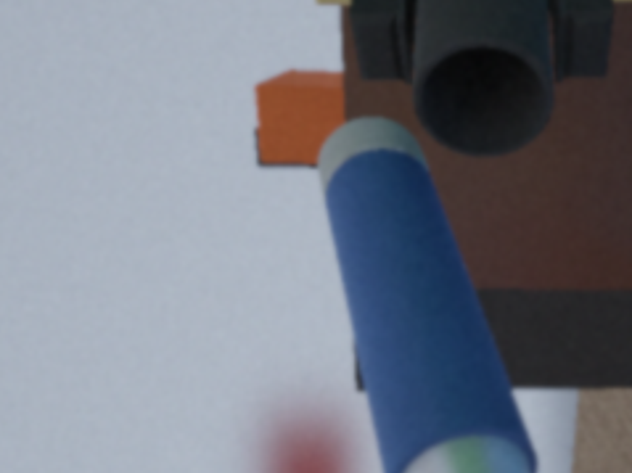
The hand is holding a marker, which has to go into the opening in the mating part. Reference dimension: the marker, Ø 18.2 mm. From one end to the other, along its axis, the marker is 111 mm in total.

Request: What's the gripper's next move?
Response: Swing the marker's rear end 12 degrees to the left and 13 degrees further from the camera, pivoting on its leading end. Move the marker 18.7 mm to the right and 10.5 mm nearer to the camera. Then push it straight in.
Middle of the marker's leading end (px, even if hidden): (370, 165)
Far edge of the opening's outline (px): (478, 152)
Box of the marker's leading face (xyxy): [323, 120, 416, 206]
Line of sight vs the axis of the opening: 39 degrees
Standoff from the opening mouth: 5.1 mm
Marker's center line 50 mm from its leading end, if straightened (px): (350, 413)
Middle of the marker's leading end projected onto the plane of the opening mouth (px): (372, 144)
